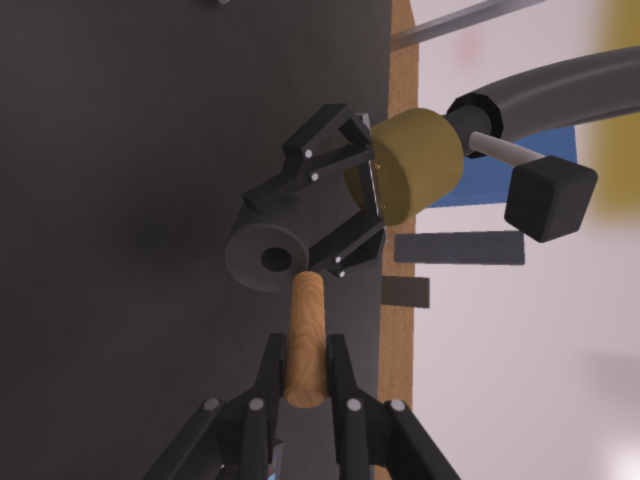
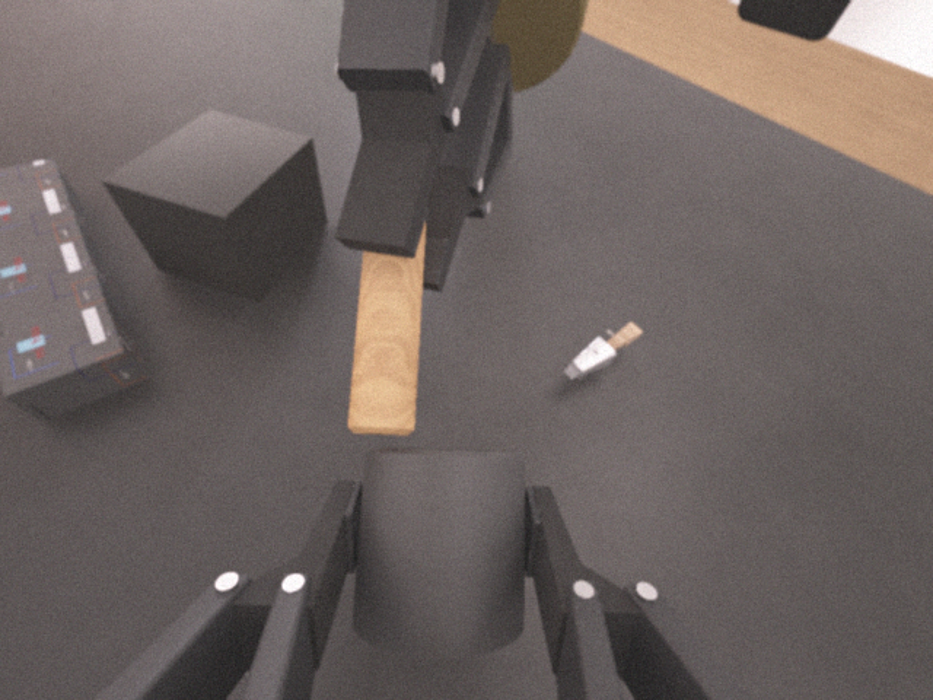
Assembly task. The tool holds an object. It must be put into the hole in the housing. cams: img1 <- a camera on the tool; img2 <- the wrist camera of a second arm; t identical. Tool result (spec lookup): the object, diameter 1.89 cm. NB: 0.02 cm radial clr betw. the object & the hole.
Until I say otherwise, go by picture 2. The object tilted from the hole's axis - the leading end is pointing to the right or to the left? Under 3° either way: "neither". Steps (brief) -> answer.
Leading end at [381, 433]
50 mm back along its center line: [392, 272]
If it were straight, that would be at [392, 272]
The difference has a component of 0.0 px to the right
At about 3.21 px/mm, that's 0.0 / 3.21 = 0.0 mm
Its back end leans asin(0.0 / 50) = 0° that way
Answer: neither

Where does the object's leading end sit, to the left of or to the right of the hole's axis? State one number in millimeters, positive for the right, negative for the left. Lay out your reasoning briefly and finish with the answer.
Leading end at [381, 433], hole at [444, 449]
Gap along the axis ≈ 3.9 mm
Pushed straight in, it lands at [380, 447]
Its miss has a component of 63.9 px to the left
Scale that way ≈ 3.27 px/mm
Offset = 63.9 / 3.27 = 19.5 mm
Answer: -19.5

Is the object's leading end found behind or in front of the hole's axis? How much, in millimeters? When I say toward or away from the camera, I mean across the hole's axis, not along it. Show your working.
Picture 2: leading end at [381, 433], hole at [444, 449]
Picture 1: leading end at [308, 281], hole at [276, 260]
Let g be the gap along the axis, d the offset away from picture 2's camera, and s the offset to the right in picture 2
s ≈ -19.5 mm
In picture 2 it looks 3.8 mm out along the axis: 1.0 g + 0.01 d = 3.8
In picture 1 it looks 21.9 mm across the axis (right is positive): -0.86 d - 0.51 s = 21.9
Solving: g = 3.9 mm, d = -13.9 mm
Answer: in front, 13.9 mm
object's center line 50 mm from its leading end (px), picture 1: [306, 349]
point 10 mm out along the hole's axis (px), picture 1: [274, 270]
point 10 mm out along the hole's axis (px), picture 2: [445, 418]
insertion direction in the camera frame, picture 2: [-0.03, 0.98, -0.21]
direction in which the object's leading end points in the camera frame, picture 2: [-0.03, 0.98, -0.21]
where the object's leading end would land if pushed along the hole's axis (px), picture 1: [308, 277]
